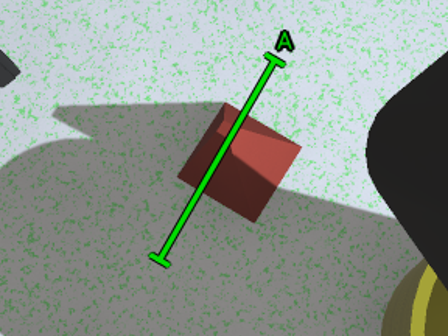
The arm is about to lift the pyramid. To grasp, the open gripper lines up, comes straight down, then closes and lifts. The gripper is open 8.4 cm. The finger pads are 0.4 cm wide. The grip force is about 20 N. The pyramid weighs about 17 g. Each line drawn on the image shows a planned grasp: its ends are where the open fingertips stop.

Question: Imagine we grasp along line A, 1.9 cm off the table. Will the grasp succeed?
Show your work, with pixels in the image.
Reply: Open fingertips: (159, 260) and (274, 59)
Way in: clear.
The fingers overlap it by 2.1 cm from their tips.
Width at the pads: 2.0 cm
Once gripped, the pads press on it about 20° from head-on.
Weight: about 17 g
Center of mass: (236, 153), 0.3 cm horizontally from the middle of where it's gripped
The pads can hold that.
Answer: Yes.
